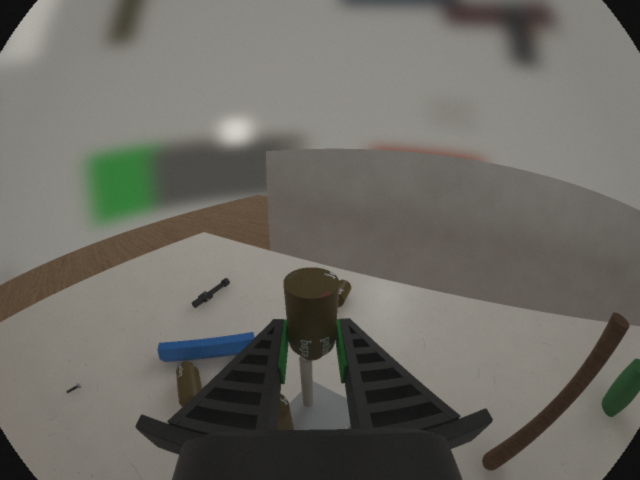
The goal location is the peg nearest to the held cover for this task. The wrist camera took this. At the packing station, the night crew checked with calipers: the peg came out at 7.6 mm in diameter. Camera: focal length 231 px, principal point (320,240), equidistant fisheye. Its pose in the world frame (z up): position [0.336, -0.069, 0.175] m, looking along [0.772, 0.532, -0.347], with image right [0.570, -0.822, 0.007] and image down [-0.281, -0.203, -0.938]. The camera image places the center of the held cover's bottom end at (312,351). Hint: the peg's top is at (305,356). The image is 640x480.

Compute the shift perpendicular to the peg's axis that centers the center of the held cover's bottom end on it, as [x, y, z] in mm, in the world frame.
[5.9, 9.2, 0.0]
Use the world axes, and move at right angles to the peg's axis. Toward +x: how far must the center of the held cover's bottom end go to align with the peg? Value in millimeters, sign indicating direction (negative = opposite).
5.9
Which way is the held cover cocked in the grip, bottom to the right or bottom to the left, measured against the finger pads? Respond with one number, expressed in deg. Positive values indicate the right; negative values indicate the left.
0
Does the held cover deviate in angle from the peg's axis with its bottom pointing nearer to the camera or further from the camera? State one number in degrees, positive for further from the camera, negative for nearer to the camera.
3
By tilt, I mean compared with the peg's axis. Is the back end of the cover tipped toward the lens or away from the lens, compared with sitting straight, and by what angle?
Toward the lens, 3°
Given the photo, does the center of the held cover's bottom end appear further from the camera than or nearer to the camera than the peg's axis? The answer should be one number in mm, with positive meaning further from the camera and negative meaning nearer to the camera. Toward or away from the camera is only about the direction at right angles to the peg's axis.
-10.3
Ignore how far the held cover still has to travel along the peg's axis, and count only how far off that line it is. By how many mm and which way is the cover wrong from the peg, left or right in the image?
3.6 mm right
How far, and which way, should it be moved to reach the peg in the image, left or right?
3.6 mm left
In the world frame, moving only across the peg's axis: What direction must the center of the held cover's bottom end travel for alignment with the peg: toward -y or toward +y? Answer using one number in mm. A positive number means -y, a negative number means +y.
-9.2
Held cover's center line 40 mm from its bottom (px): (311,286)
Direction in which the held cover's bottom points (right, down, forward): [-0.01, 0.92, 0.40]
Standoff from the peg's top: 16.1 mm
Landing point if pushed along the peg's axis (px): (312,370)
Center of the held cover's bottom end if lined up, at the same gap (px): (304,337)
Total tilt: 3°
